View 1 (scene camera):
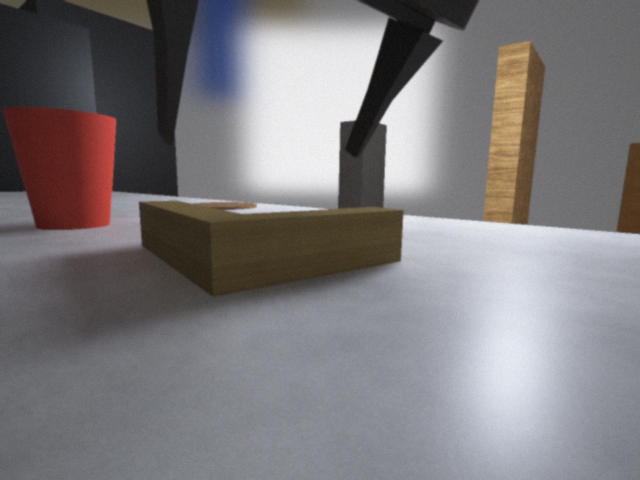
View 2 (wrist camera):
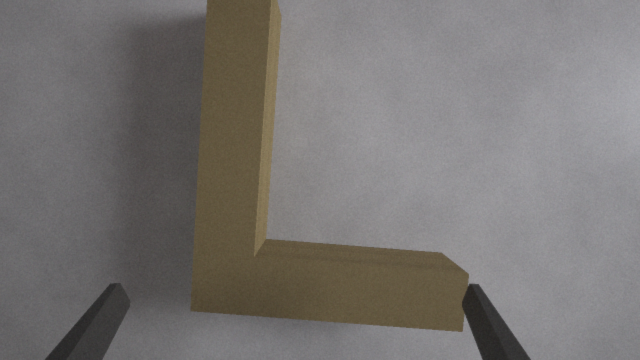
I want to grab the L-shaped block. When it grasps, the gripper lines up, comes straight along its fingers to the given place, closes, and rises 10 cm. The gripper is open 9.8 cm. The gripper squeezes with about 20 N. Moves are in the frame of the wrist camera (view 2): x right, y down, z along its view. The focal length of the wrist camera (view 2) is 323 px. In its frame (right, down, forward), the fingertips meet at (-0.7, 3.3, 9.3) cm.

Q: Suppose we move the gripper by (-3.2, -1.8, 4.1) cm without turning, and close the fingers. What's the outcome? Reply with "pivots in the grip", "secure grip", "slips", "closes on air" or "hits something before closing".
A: secure grip

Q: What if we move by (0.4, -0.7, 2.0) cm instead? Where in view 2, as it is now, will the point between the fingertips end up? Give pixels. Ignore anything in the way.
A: (312, 252)

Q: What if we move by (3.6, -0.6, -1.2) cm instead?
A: (436, 283)

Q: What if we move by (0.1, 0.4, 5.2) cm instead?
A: (307, 261)

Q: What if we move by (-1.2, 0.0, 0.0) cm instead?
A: (255, 292)

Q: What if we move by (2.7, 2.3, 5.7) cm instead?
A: (363, 300)

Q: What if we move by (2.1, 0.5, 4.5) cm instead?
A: (353, 267)
